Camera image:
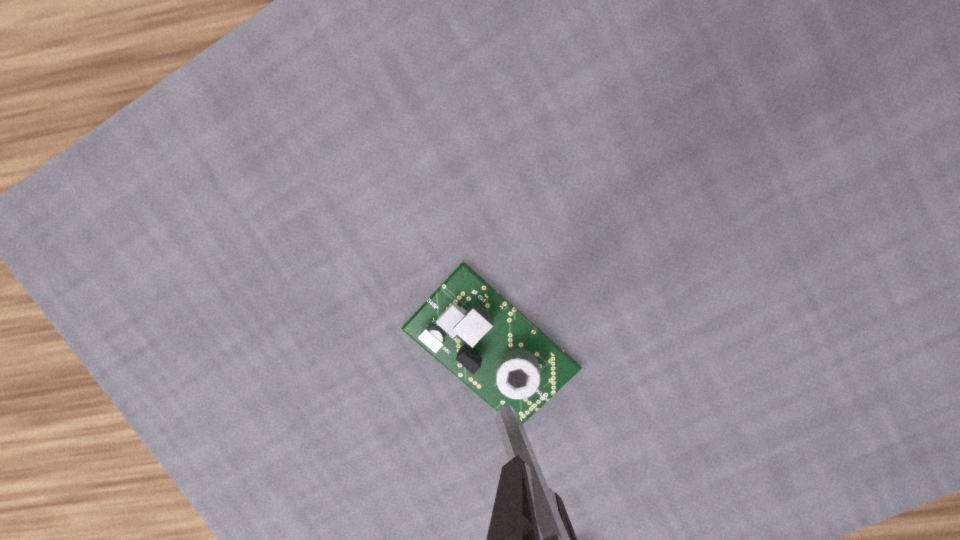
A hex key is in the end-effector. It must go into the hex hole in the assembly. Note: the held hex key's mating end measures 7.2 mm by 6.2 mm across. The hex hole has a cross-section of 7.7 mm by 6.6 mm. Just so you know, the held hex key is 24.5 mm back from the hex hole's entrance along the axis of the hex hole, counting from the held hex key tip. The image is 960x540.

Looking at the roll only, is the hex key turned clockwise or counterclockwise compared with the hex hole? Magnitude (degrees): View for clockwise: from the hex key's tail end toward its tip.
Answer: 6 deg clockwise

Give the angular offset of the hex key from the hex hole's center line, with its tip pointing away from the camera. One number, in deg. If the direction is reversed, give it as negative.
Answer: 3

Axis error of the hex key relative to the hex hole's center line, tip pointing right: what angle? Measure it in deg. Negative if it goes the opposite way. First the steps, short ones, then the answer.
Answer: Tip at [506, 415]
50 mm back along its center line: [543, 518]
If it were straight, that would be at [499, 528]
The difference has a component of 43.3 px right
At about 4.59 px/mm, that's 43.3 / 4.59 = 9.4 mm
Its tail end leans asin(9.4 / 50) = 11° that way, so its tip points left
=> -11

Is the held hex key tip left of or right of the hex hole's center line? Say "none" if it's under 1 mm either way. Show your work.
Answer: Tip at [506, 415], hex hole at [517, 379]
Gap along the axis ≈ 24.5 mm
Pushed straight in, it lands at [508, 380]
Its miss has a component of 9.8 px left
Scale that way ≈ 2.89 px/mm
Offset = 9.8 / 2.89 = 3.4 mm
=> left

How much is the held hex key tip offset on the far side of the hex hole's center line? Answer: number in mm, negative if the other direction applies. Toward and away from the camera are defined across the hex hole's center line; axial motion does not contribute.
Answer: 0.4
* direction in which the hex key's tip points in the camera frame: [-0.12, -0.20, 0.97]
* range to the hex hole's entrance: 19.9 cm
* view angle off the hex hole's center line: 25 deg
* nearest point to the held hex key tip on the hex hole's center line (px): [517, 414]
